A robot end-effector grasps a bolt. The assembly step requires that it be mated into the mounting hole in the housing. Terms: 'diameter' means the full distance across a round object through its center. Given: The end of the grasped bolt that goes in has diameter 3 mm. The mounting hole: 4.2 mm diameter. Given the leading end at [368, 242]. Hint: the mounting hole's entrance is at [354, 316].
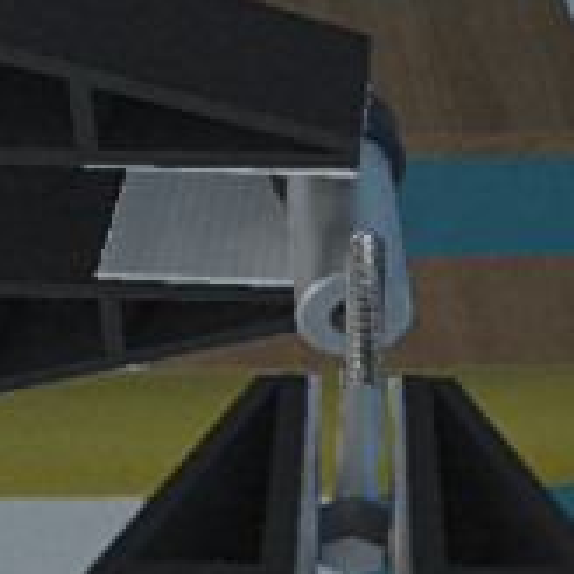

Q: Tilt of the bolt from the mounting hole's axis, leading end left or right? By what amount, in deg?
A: 8 deg right
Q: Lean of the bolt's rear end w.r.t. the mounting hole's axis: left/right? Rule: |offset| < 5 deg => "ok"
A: Left
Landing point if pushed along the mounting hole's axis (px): [365, 221]
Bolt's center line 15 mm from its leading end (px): [360, 401]
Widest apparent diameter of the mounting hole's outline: 51 px
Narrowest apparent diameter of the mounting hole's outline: 36 px
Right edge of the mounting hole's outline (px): [379, 313]
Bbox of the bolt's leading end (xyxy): [349, 229, 387, 255]
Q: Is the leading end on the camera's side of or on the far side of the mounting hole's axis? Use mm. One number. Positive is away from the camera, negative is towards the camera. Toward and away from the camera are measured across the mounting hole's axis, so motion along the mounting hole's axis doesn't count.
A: -10.3
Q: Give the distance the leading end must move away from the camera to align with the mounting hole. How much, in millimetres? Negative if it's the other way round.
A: 10.3
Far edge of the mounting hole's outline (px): [357, 334]
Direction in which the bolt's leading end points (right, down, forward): [0.05, -0.59, 0.81]
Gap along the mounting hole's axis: 2.5 mm
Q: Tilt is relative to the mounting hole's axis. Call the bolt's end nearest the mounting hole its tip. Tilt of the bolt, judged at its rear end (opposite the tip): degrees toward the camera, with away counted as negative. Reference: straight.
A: -5°
